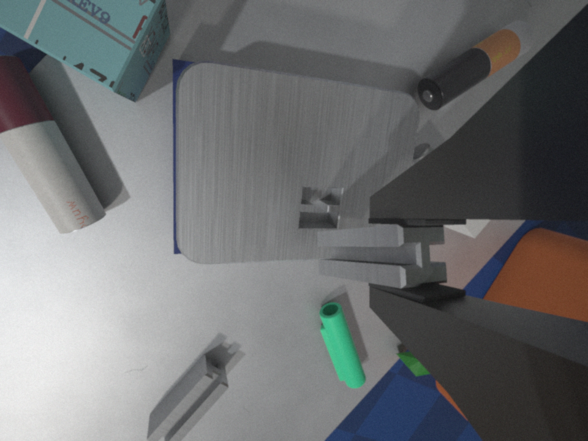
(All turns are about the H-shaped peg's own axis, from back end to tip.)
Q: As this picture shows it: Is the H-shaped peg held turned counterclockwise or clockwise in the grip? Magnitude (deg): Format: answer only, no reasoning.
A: 0.0 degrees
